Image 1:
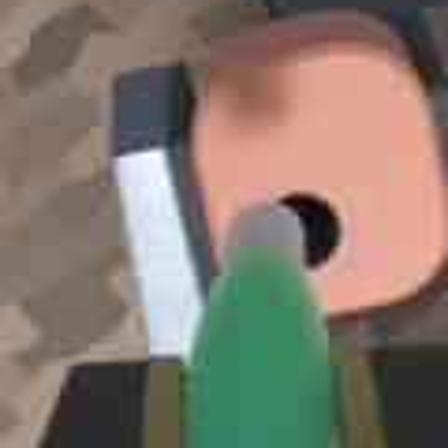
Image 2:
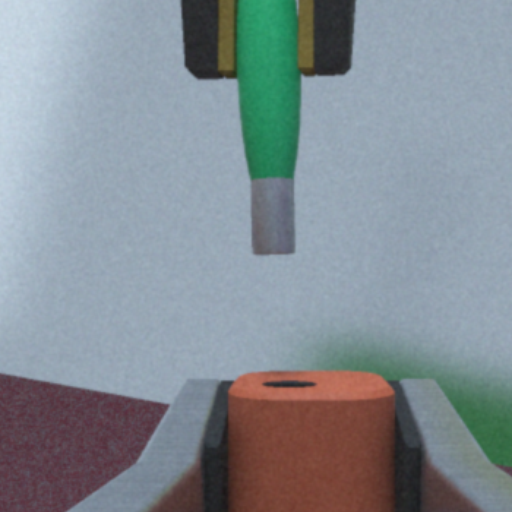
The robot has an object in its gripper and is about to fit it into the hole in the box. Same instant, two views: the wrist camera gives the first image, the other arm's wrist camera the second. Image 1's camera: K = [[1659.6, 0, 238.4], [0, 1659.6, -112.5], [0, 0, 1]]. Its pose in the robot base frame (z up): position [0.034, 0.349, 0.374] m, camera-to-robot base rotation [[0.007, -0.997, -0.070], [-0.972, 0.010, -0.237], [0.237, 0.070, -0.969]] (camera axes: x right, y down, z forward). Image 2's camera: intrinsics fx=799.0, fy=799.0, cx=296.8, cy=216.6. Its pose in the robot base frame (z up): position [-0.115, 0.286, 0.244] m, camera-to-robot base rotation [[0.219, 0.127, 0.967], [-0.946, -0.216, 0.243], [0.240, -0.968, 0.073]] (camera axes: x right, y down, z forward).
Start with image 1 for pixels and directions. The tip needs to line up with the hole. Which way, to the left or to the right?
right

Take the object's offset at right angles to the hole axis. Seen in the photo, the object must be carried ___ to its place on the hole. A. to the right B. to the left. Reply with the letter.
A

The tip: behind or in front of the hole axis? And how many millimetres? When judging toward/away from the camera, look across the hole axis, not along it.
in front, 5.9 mm

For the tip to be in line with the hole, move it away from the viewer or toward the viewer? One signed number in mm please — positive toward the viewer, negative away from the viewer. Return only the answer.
-5.9

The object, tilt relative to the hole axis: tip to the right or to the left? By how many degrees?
right, 1.7°

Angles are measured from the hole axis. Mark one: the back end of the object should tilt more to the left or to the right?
right
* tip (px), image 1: [265, 236]
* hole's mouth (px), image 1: [300, 231]
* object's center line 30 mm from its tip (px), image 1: [259, 396]
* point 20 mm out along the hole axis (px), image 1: [310, 314]
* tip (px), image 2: [274, 254]
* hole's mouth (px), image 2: [289, 384]
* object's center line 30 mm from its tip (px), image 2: [268, 50]
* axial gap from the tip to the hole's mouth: 17.7 mm
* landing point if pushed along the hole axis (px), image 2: [273, 378]
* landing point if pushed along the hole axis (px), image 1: [261, 172]

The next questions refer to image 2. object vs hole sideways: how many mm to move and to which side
2.2 mm, right

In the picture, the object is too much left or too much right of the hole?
Too much left
